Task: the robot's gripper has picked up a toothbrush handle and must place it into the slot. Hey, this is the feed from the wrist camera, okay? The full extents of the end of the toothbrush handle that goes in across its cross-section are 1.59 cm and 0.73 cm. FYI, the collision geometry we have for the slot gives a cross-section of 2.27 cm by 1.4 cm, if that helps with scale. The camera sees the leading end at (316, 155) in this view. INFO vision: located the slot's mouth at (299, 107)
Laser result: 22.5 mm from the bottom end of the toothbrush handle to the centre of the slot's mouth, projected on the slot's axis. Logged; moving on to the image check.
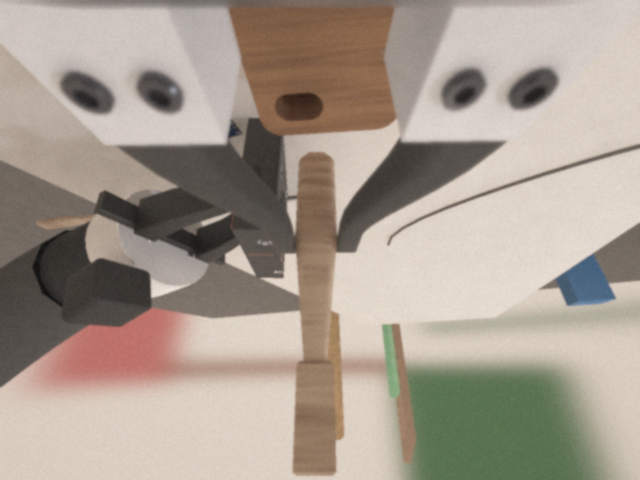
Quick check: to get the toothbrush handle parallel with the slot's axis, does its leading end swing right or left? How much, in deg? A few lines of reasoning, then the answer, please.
Leading end at (316, 155)
50 mm back along its center line: (315, 257)
If it were straight, that would be at (317, 259)
The difference has a component of 1.9 px left
At about 2.75 px/mm, that's 1.9 / 2.75 = 0.7 mm
Its tail end leans asin(0.7 / 50) = 1° that way, so its leading end points right
So: left, 1°
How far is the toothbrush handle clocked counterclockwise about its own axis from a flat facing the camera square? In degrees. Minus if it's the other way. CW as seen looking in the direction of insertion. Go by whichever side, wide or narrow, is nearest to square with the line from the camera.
+1
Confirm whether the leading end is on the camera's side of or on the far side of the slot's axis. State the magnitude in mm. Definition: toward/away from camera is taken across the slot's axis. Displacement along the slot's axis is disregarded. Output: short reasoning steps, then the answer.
Leading end at (316, 155), slot at (299, 107)
Gap along the axis ≈ 22.5 mm
Pushed straight in, it lands at (316, 120)
Its miss has a component of 12.5 px away from the camera
Scale that way ≈ 1.85 px/mm
Offset = 12.5 / 1.85 = 6.8 mm
So: far side, 6.8 mm
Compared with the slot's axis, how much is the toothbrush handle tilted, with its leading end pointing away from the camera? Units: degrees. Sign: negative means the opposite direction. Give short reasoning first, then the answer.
If it were straight, the toothbrush handle would be seen about 46° from end-on
It's seen about 44° from end-on
Its tail end leans 46 - 44 = 2° towards the camera, so its leading end points away from the camera
So: +2
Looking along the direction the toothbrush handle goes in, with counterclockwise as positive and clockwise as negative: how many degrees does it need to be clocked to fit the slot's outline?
4°
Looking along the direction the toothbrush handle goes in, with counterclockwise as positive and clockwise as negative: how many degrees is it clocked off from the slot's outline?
-4°
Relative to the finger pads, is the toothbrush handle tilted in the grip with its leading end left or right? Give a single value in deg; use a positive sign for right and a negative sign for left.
+1
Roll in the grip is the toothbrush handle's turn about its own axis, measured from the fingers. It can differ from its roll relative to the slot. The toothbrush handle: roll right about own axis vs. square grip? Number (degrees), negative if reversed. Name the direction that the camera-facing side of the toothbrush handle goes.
0
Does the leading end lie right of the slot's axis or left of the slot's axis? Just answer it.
right
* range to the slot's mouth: 13.2 cm
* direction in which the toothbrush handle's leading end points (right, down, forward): [0.00, -0.89, 0.46]
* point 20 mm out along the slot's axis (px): (298, 139)
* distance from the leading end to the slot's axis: 10.7 mm
